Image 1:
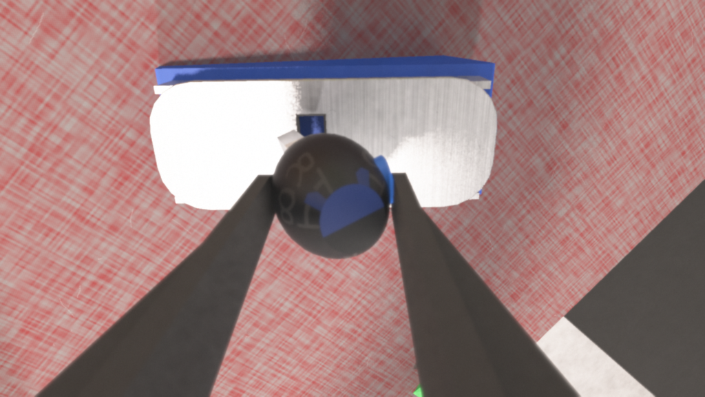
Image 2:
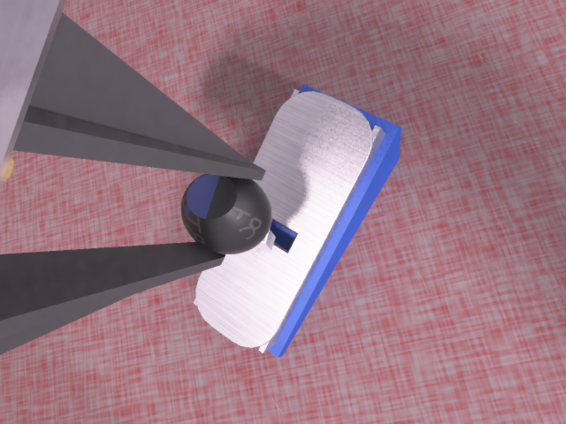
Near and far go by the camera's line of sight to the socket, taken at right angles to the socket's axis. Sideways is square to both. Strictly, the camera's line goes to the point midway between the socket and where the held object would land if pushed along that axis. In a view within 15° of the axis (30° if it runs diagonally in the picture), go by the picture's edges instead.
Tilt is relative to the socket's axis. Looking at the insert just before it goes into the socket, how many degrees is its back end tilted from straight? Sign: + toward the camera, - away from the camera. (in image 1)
+10°
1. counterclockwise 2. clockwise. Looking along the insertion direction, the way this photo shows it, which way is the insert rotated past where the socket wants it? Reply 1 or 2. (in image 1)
1
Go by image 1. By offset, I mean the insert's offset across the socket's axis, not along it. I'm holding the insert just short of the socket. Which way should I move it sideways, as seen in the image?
Right.
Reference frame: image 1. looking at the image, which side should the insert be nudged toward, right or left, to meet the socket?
right
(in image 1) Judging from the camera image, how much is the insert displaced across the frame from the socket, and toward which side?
4 mm toward the left
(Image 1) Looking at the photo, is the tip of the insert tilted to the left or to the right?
To the left.
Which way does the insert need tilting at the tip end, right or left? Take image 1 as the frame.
Right
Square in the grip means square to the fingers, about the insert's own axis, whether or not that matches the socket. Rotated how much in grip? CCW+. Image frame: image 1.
+19°
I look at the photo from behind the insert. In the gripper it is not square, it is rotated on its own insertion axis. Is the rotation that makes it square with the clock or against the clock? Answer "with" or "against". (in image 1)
with
